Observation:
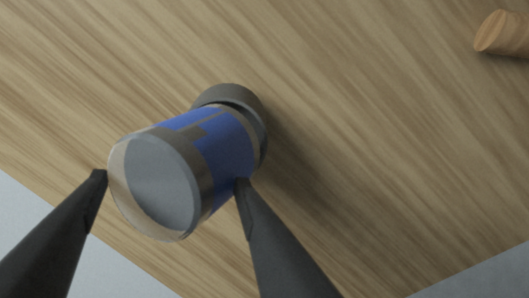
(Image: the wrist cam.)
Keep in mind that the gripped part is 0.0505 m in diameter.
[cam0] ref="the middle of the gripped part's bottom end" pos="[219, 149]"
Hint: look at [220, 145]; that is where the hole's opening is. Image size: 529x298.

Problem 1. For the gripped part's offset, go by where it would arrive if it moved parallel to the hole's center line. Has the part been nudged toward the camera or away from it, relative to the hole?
Toward it
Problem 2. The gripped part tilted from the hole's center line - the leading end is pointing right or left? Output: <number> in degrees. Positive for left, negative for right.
-22
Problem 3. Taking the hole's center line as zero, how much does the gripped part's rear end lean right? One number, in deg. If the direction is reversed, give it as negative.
-22
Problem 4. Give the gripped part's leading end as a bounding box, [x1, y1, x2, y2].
[185, 107, 257, 187]
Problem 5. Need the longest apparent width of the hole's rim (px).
86 px
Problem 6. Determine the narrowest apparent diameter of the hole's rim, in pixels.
82 px
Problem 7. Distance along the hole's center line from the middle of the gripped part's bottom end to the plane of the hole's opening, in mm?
10.4 mm
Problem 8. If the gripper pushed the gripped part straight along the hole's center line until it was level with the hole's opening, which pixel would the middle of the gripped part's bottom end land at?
[221, 143]
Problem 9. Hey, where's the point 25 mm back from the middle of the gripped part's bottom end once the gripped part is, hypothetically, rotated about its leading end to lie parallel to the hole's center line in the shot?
[214, 167]
